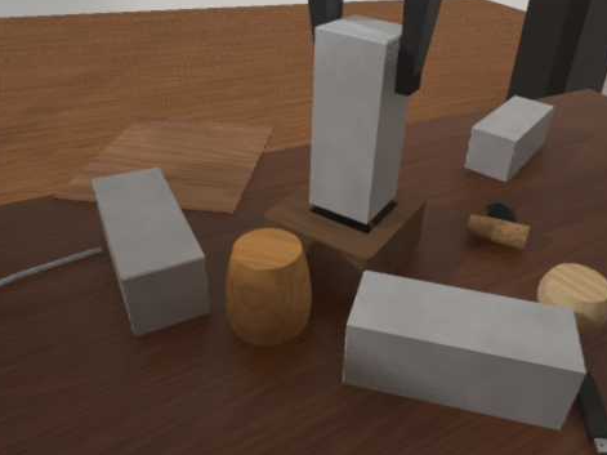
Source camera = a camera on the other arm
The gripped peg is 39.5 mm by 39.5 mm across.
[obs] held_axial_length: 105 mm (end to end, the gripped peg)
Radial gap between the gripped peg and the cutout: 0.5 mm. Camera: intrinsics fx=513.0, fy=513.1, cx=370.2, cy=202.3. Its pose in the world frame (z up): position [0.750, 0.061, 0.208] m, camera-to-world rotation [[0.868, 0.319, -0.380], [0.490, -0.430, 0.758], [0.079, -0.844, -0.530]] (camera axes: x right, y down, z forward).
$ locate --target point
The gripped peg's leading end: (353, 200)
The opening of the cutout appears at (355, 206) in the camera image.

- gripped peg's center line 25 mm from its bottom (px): (356, 164)
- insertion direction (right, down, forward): [-0.08, 0.84, 0.53]
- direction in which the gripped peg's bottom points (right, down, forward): [-0.09, 0.84, 0.53]
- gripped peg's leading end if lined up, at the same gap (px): (355, 201)
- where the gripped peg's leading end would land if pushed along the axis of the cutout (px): (353, 205)
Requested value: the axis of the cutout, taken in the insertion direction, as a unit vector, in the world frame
[0.00, 0.00, -1.00]
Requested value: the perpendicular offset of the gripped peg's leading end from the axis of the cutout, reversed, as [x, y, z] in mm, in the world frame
[1.6, -0.1, 0.0]
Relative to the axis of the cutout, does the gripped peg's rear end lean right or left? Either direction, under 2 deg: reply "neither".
neither
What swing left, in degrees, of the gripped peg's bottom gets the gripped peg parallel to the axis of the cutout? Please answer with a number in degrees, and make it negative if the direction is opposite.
-1
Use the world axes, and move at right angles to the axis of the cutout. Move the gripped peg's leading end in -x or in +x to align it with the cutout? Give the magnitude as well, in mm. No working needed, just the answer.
+x, 1.6 mm
